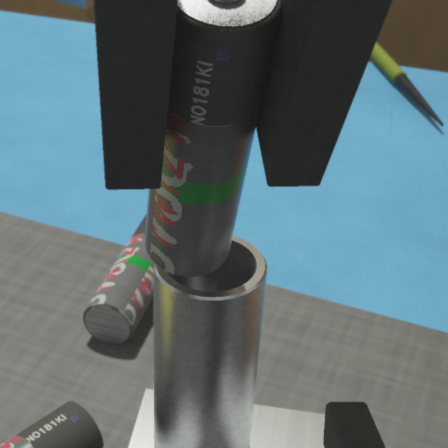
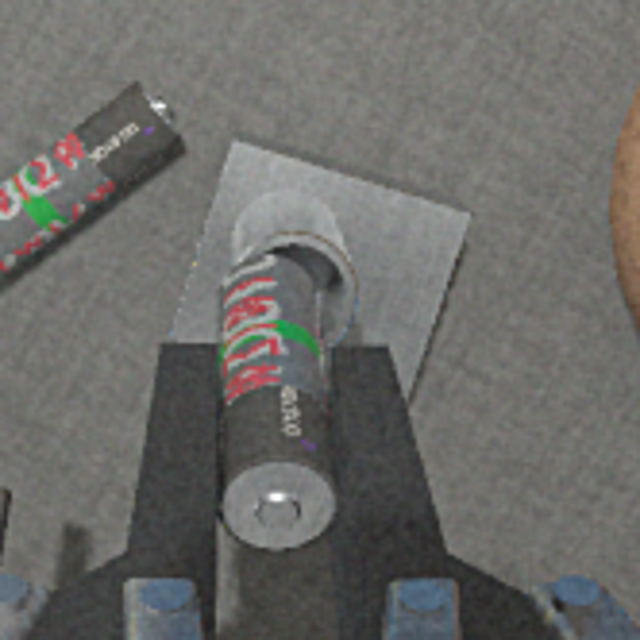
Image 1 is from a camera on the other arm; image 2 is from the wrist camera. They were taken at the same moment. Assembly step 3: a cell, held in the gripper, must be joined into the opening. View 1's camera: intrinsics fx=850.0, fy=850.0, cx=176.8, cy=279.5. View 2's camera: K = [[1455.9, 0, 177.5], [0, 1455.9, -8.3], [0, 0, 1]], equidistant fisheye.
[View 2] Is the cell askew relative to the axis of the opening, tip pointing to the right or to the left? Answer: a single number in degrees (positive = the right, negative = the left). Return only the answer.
-1
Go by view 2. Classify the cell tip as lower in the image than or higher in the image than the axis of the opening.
Higher
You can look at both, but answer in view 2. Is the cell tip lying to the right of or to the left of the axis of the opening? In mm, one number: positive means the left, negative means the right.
4
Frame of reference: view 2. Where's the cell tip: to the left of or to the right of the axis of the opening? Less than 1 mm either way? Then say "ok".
Left
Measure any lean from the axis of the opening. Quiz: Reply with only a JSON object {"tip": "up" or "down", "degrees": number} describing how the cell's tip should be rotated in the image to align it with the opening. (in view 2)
{"tip": "down", "degrees": 18}
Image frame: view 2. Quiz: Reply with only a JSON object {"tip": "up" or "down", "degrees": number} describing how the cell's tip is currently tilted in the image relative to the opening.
{"tip": "up", "degrees": 18}
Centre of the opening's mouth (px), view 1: (210, 262)
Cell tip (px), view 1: (187, 243)
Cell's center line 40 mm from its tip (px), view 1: (214, 56)
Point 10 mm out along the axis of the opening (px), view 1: (212, 213)
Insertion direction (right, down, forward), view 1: [-0.02, 0.79, 0.61]
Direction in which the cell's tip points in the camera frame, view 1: [-0.08, 0.57, 0.82]
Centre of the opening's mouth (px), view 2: (293, 295)
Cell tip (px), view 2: (266, 297)
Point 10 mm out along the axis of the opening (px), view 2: (294, 309)
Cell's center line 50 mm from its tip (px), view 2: (278, 506)
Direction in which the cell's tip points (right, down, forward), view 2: [0.03, -0.30, 0.95]
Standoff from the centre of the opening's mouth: 4 mm
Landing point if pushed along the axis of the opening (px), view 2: (266, 291)
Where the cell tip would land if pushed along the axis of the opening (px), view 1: (186, 262)
